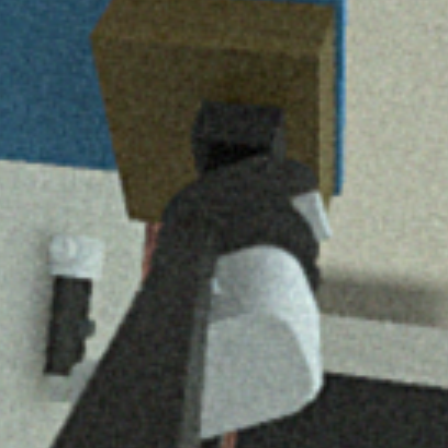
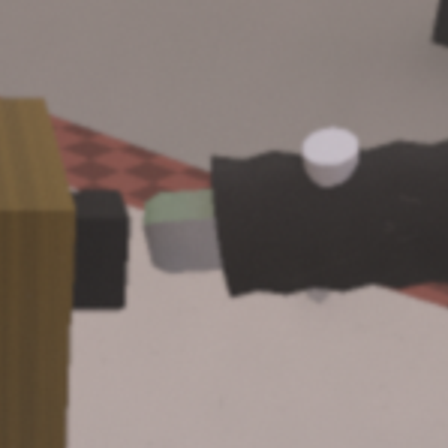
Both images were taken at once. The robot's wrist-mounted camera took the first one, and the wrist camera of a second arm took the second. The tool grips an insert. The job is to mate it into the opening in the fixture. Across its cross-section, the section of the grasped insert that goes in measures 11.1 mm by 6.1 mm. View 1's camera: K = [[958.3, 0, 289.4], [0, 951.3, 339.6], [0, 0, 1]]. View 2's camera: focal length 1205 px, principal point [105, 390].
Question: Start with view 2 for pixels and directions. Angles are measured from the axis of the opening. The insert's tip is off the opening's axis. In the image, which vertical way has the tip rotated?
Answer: Down

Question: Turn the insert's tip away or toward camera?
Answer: toward

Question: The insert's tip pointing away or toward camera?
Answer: away

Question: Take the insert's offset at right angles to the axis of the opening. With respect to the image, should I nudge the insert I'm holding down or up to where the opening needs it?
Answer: down

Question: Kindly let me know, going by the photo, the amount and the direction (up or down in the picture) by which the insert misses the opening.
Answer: Up, 2.2 mm

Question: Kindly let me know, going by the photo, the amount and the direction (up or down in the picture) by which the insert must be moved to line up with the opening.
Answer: Down, 2.2 mm
